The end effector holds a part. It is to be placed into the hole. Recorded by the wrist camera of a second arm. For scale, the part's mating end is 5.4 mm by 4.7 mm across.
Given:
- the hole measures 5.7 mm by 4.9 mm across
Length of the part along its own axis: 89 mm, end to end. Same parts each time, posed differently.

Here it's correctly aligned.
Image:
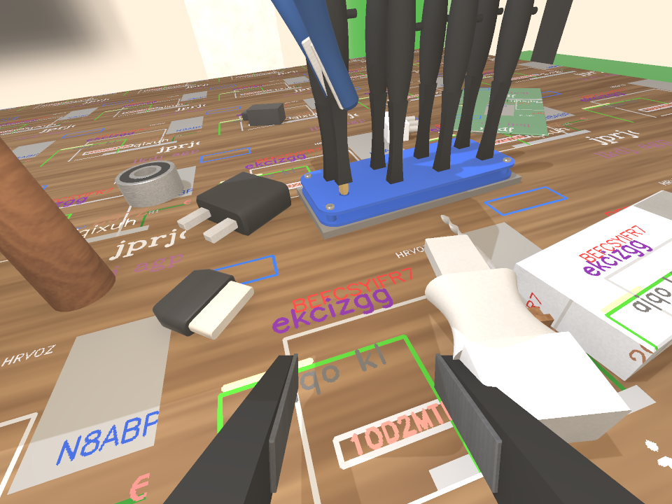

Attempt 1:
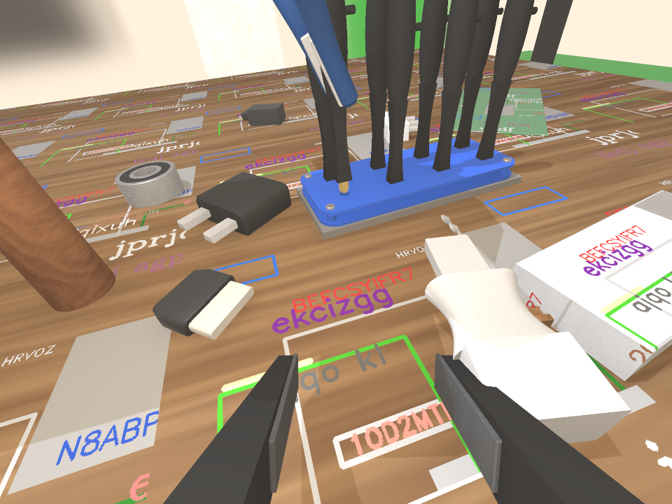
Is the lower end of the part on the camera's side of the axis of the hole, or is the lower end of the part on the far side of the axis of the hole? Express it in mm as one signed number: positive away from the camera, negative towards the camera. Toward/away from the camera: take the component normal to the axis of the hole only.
0.0
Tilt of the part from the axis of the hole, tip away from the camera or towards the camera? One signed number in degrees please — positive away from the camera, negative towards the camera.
0
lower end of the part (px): (344, 191)
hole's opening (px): (344, 193)
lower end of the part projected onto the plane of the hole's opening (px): (344, 193)
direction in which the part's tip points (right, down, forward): [0.09, 0.76, 0.64]

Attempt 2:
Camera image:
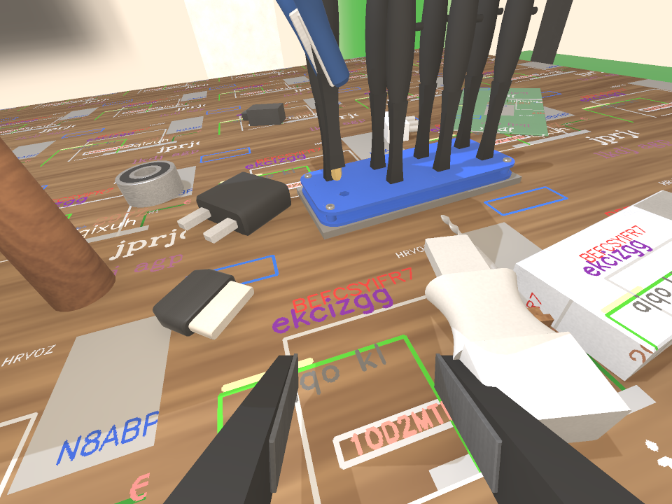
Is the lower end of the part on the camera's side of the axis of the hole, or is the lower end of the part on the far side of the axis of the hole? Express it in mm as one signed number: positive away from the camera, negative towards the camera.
-1.1
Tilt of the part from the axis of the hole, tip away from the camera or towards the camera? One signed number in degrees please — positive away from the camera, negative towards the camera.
0
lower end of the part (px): (337, 179)
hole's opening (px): (344, 193)
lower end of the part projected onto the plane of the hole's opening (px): (338, 195)
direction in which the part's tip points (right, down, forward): [0.09, 0.77, 0.63]

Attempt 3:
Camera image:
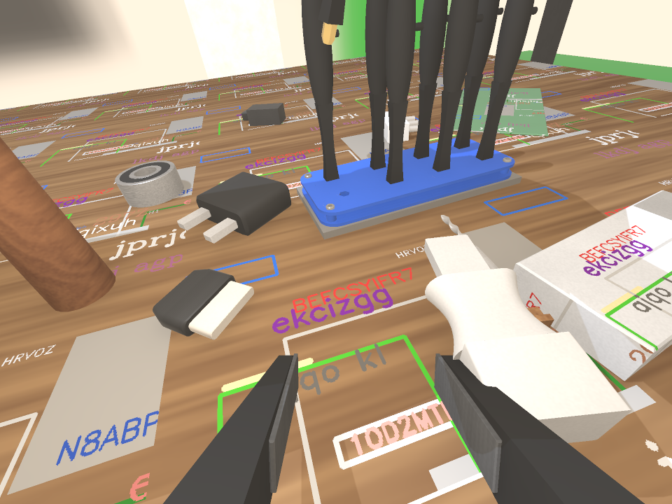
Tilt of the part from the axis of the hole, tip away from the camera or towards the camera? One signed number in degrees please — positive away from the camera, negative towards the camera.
7
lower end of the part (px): (327, 43)
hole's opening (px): (344, 193)
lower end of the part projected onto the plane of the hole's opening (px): (340, 194)
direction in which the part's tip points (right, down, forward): [-0.21, 0.68, 0.70]

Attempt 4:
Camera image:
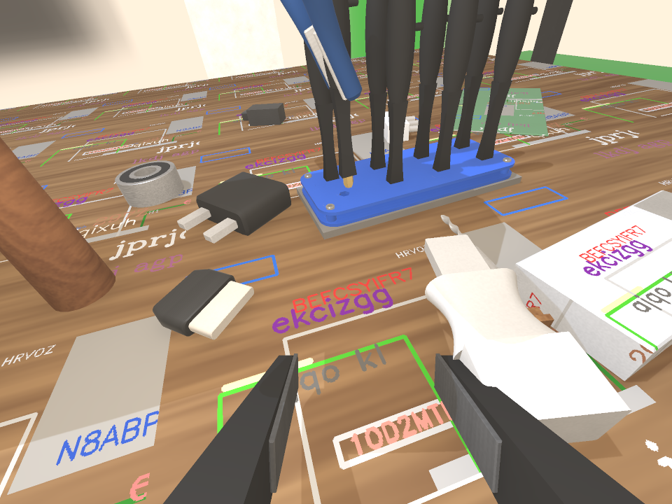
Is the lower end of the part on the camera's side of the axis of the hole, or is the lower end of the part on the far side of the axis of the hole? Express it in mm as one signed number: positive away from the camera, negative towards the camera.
1.1
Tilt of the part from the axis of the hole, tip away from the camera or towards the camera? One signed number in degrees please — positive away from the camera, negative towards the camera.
0
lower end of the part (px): (348, 186)
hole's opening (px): (344, 193)
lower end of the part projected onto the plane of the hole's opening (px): (349, 192)
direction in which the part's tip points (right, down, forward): [0.11, 0.76, 0.64]

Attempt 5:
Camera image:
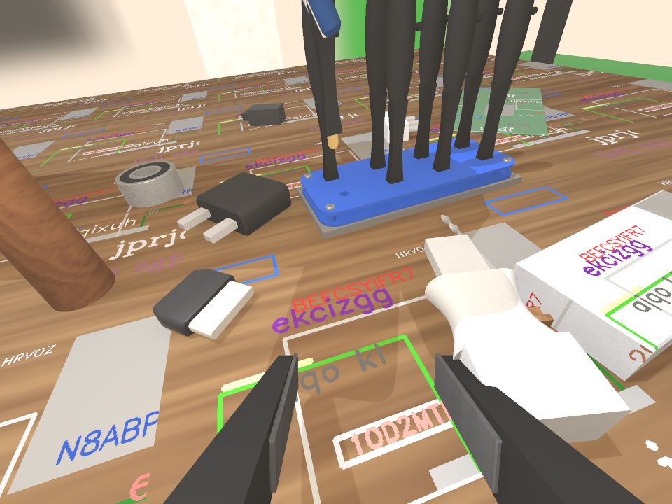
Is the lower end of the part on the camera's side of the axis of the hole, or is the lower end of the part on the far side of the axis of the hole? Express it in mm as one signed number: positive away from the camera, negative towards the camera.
-1.3
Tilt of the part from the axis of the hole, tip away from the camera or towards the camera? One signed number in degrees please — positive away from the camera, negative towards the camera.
0
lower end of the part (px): (333, 147)
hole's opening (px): (344, 193)
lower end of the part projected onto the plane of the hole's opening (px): (338, 195)
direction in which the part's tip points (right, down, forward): [0.08, 0.77, 0.63]

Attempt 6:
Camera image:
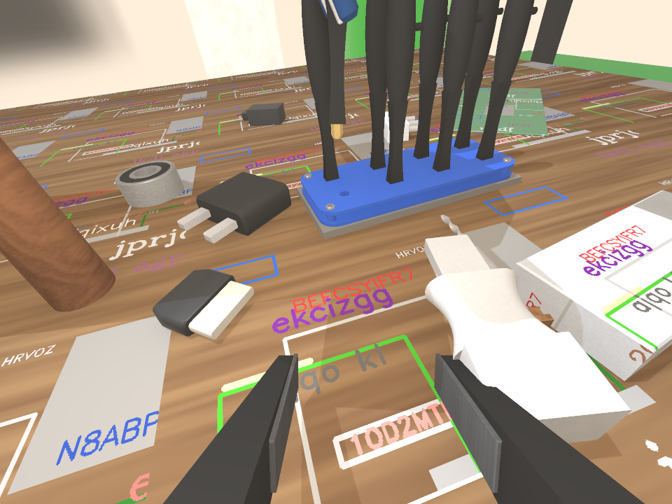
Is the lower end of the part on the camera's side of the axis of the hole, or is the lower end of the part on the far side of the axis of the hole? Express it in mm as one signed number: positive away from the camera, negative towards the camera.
0.4
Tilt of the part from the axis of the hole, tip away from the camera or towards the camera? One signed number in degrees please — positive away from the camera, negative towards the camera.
-2
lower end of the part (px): (336, 137)
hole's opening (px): (344, 193)
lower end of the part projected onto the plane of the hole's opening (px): (341, 193)
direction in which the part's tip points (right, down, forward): [0.00, 0.79, 0.61]

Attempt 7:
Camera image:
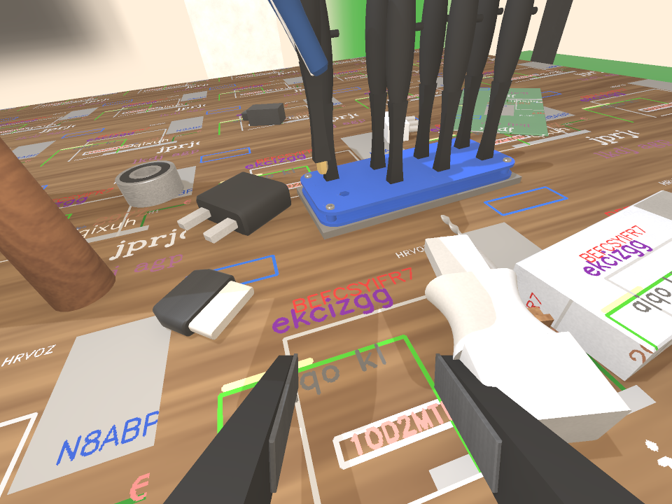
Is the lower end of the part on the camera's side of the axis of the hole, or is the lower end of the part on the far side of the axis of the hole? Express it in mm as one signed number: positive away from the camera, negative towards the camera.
-2.9
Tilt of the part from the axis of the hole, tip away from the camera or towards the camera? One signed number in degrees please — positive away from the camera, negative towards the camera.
0
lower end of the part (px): (323, 172)
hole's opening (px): (344, 193)
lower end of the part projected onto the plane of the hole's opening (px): (326, 198)
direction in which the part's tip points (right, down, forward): [0.08, 0.77, 0.63]
